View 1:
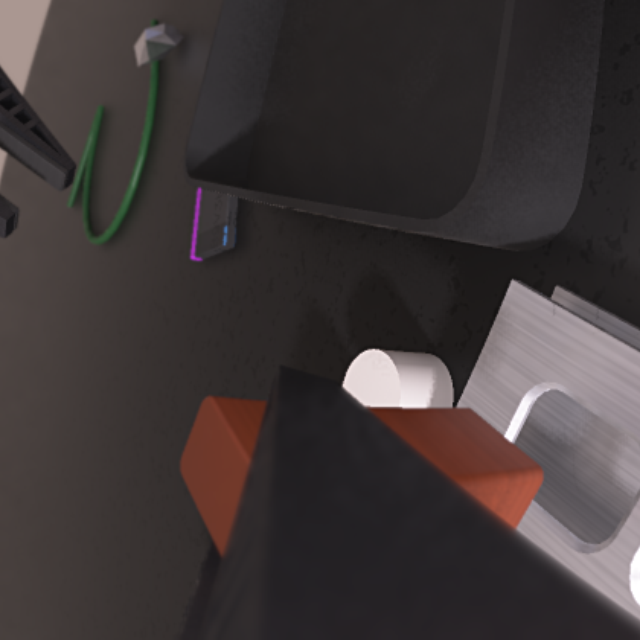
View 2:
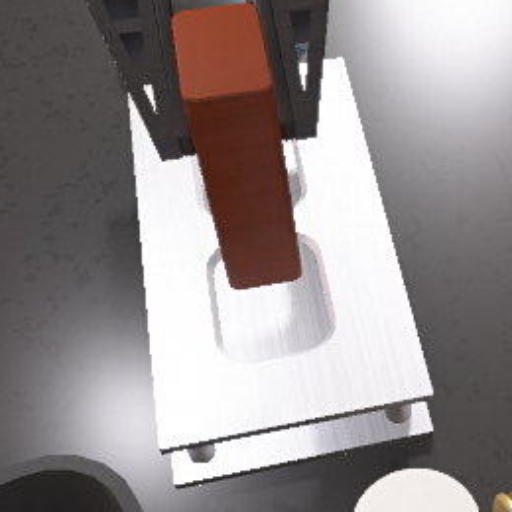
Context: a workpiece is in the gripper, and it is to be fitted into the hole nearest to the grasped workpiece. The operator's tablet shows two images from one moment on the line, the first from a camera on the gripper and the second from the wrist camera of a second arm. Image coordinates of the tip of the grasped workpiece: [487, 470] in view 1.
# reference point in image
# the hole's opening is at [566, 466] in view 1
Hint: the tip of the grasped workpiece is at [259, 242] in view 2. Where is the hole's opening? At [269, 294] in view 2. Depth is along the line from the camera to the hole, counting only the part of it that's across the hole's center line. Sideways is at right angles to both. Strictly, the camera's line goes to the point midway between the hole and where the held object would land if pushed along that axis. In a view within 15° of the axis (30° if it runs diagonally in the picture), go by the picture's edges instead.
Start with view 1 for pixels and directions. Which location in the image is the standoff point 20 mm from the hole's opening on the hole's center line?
[482, 477]
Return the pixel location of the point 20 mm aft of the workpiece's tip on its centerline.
[381, 478]
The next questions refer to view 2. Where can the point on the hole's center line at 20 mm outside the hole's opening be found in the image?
[256, 225]
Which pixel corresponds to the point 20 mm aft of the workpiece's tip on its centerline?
[243, 163]
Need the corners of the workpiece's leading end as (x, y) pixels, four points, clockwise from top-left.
[217, 207], [287, 195], [304, 280], [229, 293]
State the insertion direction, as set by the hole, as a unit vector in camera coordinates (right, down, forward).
[-0.03, 0.61, 0.79]
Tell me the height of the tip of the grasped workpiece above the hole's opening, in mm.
17 mm
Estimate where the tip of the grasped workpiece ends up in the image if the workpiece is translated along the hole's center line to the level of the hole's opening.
[271, 301]
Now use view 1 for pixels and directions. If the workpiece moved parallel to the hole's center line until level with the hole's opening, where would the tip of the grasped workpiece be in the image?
[559, 461]
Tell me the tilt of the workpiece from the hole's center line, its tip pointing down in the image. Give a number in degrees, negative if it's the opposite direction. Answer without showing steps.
0.0
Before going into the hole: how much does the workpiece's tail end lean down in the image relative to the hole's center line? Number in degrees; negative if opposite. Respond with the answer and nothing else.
0.0
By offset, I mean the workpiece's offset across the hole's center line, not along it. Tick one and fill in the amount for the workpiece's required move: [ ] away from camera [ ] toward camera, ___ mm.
Toward camera, 1 mm
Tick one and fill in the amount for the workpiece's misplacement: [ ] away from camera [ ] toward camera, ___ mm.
Away from camera, 1 mm
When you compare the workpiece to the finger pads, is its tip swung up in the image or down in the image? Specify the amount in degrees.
0.0 deg
